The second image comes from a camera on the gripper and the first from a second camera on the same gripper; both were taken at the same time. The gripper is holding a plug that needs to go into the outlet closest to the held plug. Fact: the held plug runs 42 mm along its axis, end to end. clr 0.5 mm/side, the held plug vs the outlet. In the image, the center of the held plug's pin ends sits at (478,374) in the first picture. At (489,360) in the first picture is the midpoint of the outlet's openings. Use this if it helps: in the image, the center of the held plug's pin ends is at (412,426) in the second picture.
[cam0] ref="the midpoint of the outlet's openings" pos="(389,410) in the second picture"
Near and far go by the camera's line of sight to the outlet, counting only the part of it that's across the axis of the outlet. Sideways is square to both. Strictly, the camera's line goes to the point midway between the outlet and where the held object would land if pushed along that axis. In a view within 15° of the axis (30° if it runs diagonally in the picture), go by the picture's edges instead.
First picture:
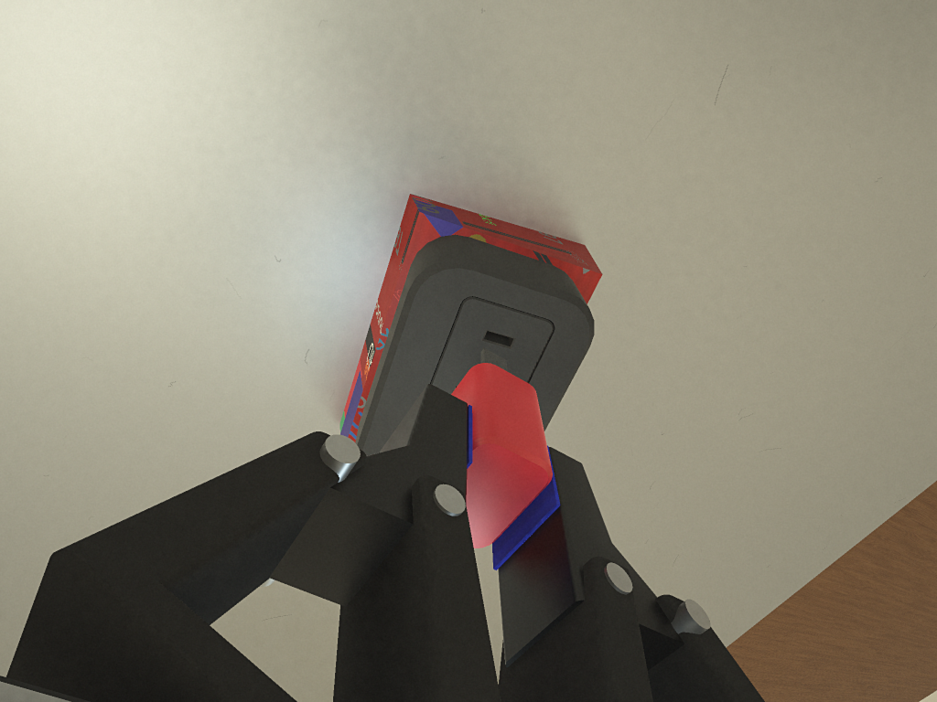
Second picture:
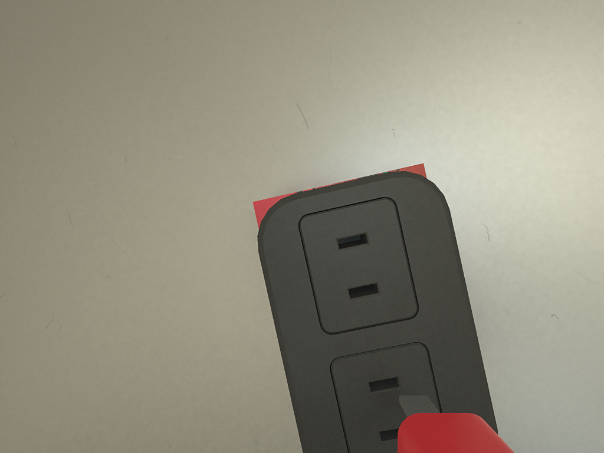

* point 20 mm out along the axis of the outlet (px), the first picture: (498,405)
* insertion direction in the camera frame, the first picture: [-0.06, -0.50, 0.87]
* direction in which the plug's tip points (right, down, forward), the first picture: [0.00, -0.48, 0.88]
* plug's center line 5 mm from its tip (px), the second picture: (420,440)
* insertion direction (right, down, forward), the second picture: [0.06, -0.02, 1.00]
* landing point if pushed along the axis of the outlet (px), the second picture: (403,406)
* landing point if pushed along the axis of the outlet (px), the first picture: (476,357)
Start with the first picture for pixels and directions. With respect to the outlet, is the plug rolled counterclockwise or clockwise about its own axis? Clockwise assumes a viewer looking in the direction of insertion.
clockwise
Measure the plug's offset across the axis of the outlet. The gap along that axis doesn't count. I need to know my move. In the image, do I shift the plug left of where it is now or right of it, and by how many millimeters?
Right of it, 3.3 mm
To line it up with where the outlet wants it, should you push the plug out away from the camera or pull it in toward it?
Push out
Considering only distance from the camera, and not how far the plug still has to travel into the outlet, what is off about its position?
It is too close to the camera
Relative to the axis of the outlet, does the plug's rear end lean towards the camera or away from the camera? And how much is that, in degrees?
towards, 1°
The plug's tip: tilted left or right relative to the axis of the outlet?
right
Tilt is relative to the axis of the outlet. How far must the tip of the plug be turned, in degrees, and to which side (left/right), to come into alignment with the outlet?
3 degrees, left
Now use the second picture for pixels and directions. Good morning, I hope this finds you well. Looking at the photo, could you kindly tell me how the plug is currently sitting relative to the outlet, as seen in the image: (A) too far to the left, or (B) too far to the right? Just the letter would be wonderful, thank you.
B
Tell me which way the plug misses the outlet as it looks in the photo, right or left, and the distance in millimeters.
Right, 3.6 millimeters
